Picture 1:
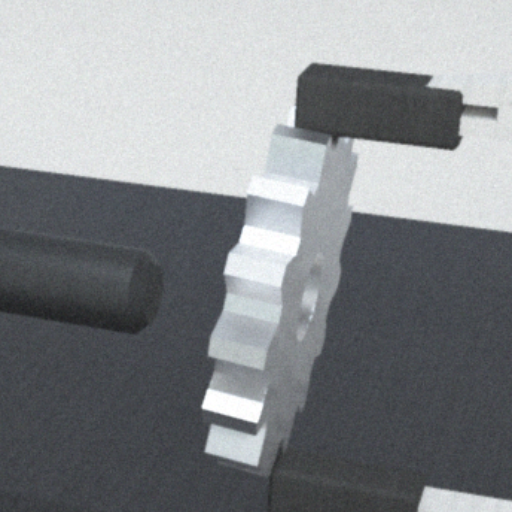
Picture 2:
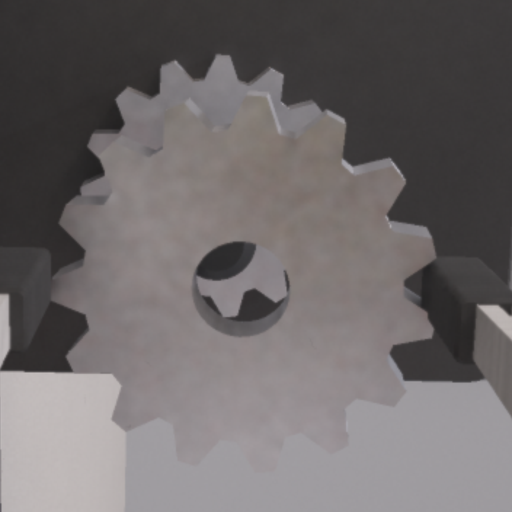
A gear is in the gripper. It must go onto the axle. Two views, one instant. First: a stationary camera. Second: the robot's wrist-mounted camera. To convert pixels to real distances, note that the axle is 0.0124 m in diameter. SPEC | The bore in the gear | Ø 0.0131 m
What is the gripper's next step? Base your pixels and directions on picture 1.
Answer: Swing the gear's back end 5° toward the top of the picture, pivoting on its leading end. Move the gear 0.0037 m toward the bottom of the picture. Then guide it straight on.
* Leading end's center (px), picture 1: (260, 284)
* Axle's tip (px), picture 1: (154, 294)
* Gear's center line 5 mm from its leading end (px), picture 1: (294, 292)
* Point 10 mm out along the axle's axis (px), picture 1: (221, 305)
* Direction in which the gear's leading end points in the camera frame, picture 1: [-0.94, -0.22, 0.27]
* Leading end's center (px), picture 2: (243, 276)
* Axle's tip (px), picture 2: (216, 244)
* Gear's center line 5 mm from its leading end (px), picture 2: (241, 285)
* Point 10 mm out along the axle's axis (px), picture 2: (217, 259)
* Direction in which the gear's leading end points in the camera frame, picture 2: [0.11, -0.17, 0.98]
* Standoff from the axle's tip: 0.0152 m
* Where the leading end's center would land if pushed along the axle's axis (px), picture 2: (239, 251)
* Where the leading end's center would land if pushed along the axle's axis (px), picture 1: (157, 268)

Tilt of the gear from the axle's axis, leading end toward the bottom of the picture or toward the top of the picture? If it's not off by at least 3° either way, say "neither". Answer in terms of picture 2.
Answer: neither

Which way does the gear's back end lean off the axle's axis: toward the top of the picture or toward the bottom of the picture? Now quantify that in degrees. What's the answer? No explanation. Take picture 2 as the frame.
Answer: 0°
